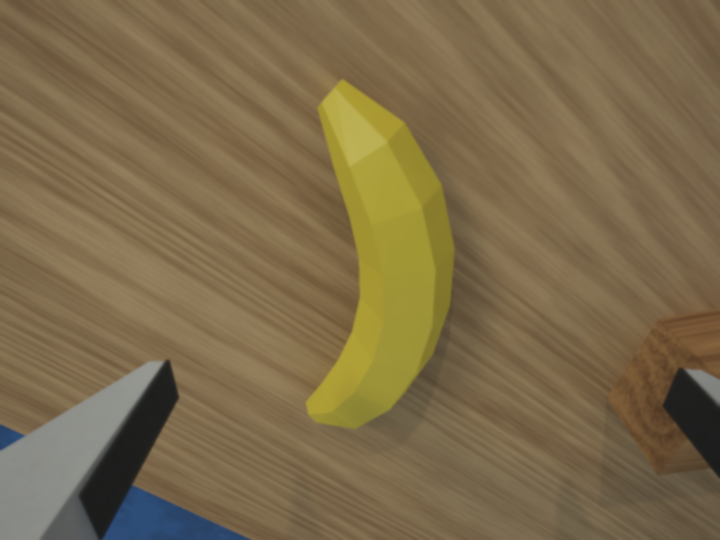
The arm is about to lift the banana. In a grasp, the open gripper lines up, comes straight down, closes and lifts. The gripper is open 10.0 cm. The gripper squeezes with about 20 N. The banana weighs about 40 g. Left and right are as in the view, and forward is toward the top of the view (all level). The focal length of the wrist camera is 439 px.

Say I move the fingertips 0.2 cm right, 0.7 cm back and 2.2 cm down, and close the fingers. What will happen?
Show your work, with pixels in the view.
Open fingertips: (221, 342) and (614, 348)
Their height above the table: 3.2 cm
Way in: clear.
Between the pads: nothing. They close 0.9 cm short of it.
Answer: The fingers miss it, and close on air.

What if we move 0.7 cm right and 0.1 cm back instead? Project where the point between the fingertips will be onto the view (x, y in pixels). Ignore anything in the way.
(454, 387)

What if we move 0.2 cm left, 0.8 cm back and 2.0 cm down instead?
(402, 353)

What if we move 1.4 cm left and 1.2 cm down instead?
(350, 345)

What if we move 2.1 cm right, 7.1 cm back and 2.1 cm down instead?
(465, 509)

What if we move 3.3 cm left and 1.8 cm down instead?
(273, 328)

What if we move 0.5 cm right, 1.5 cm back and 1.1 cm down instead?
(431, 398)

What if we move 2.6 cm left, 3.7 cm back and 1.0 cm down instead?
(306, 461)
